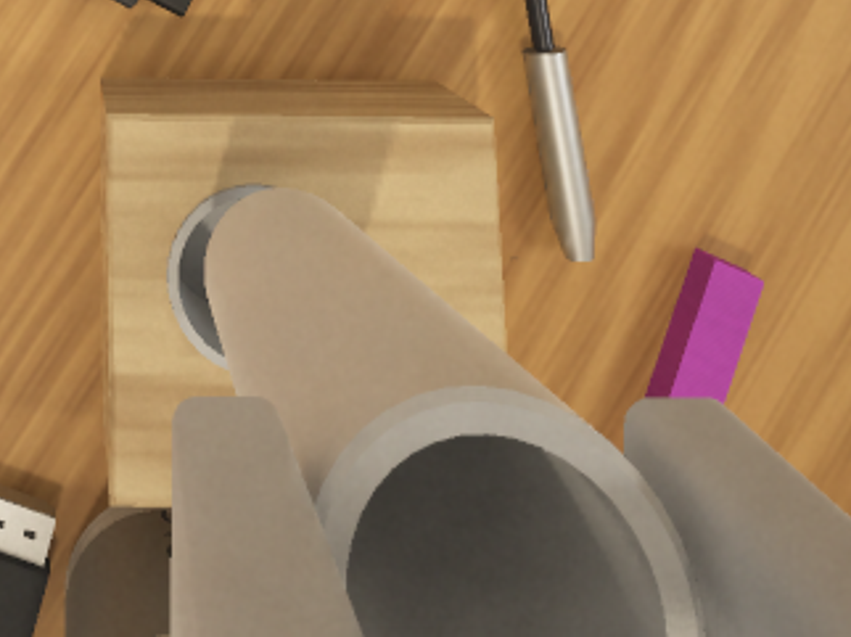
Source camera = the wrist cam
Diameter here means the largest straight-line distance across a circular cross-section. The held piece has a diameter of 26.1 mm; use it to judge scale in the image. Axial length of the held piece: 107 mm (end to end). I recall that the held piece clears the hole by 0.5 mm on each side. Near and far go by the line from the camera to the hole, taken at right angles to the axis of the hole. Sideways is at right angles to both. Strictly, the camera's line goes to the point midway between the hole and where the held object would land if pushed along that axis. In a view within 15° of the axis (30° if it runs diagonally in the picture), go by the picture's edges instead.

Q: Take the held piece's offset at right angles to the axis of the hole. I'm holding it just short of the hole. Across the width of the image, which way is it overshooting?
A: To the right.
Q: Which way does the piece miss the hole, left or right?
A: right
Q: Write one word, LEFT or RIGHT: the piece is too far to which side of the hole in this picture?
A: RIGHT
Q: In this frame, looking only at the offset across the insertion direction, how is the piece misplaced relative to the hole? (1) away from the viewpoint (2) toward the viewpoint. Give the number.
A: 2
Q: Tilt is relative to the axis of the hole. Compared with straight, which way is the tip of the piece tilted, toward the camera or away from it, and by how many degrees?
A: Away from the camera, 9.9°
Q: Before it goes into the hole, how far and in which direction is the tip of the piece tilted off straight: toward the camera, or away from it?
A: 9.9° away from the camera
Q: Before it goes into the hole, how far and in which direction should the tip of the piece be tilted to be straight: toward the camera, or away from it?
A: 9.9° toward the camera
